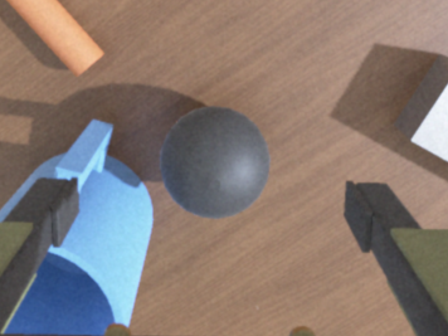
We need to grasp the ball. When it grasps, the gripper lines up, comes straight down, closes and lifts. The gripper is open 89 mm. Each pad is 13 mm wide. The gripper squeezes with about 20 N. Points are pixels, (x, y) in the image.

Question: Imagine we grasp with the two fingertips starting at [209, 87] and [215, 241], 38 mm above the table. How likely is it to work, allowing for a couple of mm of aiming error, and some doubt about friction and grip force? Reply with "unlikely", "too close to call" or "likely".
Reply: likely
